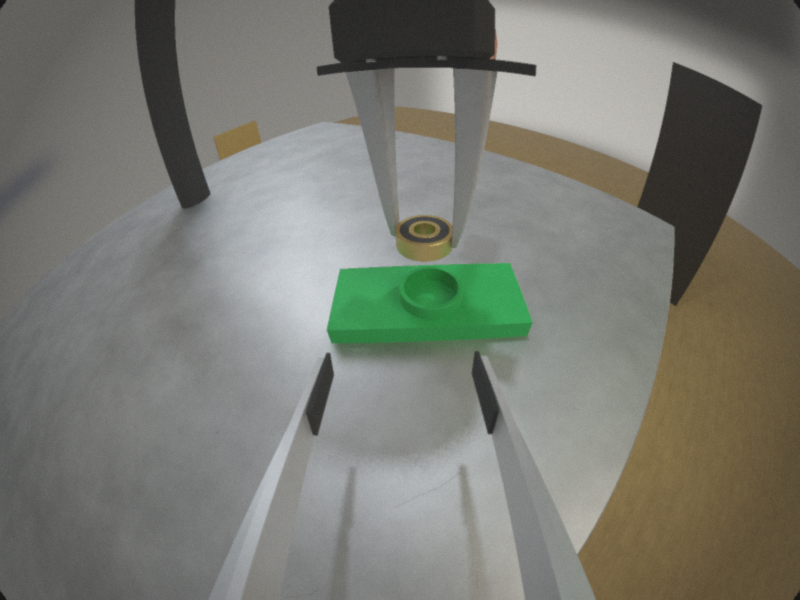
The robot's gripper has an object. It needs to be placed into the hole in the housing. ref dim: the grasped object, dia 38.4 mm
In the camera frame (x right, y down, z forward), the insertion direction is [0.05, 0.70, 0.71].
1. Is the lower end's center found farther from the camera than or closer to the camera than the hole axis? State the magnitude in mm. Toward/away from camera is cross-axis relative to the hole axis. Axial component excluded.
Farther, 10.4 mm

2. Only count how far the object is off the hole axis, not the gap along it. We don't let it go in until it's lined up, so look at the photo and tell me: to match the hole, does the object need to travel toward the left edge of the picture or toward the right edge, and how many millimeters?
Toward the right edge, 4.6 mm

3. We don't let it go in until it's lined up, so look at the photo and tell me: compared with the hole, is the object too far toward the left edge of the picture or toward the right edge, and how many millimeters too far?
Toward the left edge, 4.6 mm
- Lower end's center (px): [424, 244]
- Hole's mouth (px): [431, 285]
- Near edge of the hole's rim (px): [431, 305]
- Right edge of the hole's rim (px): [458, 286]
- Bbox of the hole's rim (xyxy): [403, 268, 458, 305]
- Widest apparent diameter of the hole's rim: 54 px
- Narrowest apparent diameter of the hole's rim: 37 px
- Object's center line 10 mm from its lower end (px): [424, 231]
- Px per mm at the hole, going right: 1.4
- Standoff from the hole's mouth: 28.5 mm
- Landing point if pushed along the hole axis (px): [424, 276]
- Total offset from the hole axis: 11.4 mm
